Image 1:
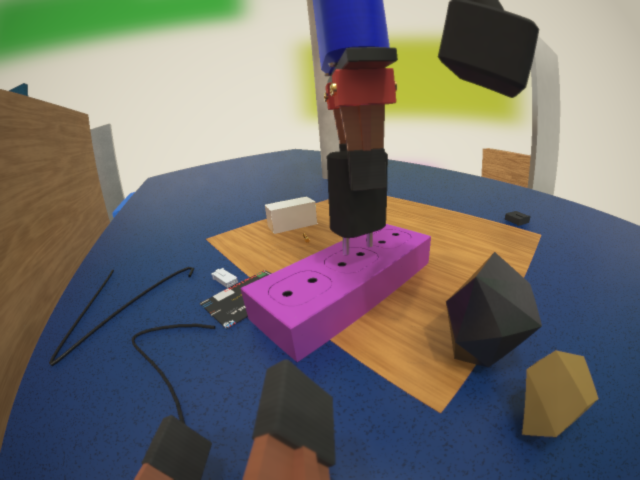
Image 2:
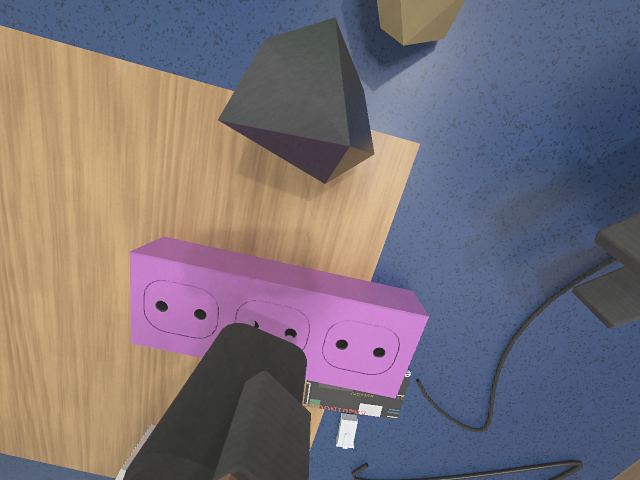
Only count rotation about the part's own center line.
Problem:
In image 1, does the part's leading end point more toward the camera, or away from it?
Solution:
Away
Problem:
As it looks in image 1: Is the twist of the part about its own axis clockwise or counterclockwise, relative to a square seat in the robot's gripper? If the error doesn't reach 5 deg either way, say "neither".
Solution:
Counterclockwise
